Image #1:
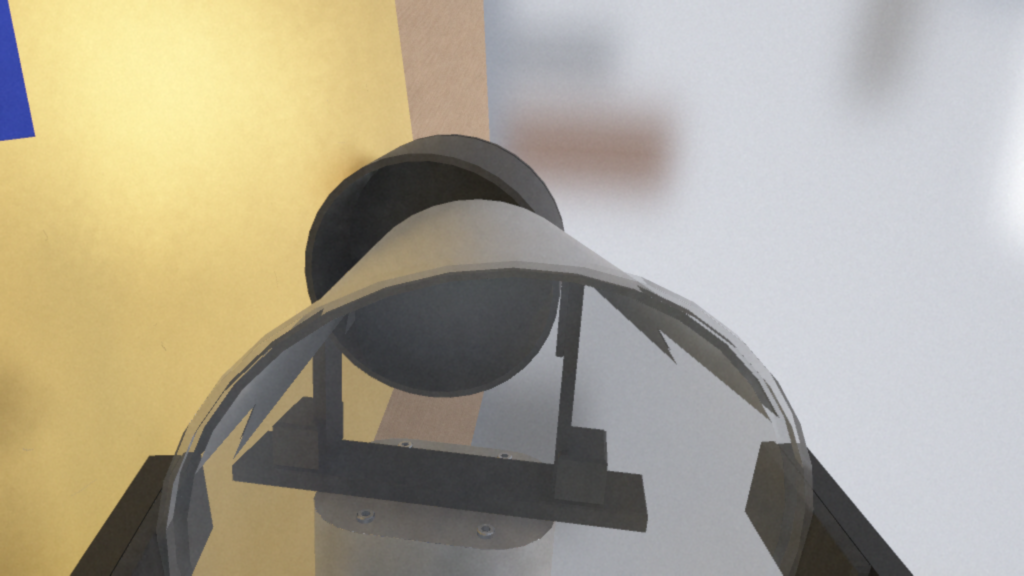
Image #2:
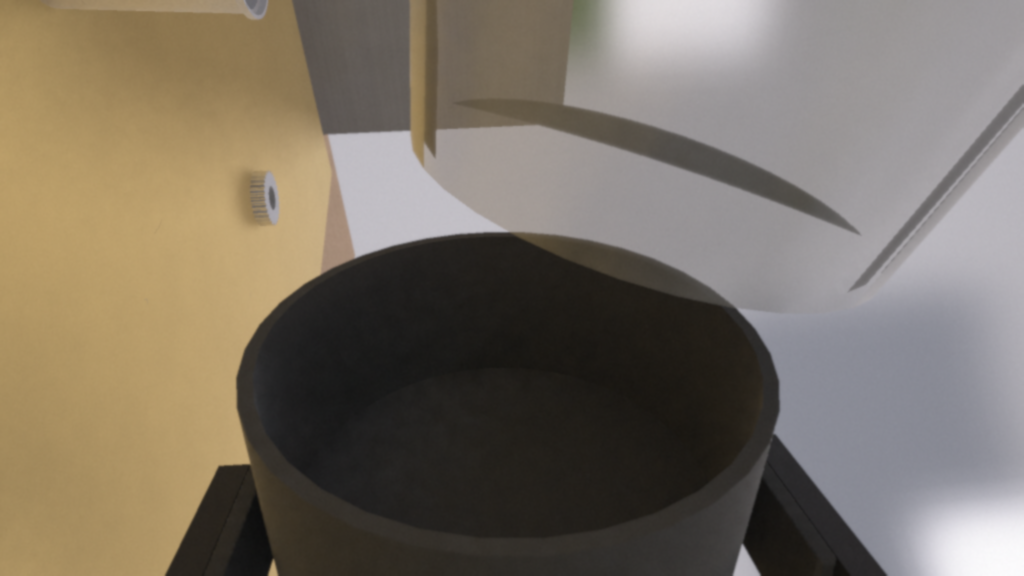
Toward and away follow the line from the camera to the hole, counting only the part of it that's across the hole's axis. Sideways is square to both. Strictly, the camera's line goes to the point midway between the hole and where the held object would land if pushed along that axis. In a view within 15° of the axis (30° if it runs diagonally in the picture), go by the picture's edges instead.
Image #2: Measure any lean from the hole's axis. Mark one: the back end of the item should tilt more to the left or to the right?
left
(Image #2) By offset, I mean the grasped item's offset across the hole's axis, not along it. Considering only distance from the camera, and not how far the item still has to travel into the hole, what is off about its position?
It is too far from the camera
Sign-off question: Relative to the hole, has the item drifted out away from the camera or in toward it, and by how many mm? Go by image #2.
Out away from the camera, 4 mm
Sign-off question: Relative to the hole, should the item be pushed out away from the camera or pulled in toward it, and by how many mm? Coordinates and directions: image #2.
In toward the camera, 4 mm
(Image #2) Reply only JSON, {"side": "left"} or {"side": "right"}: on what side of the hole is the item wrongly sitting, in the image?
{"side": "right"}
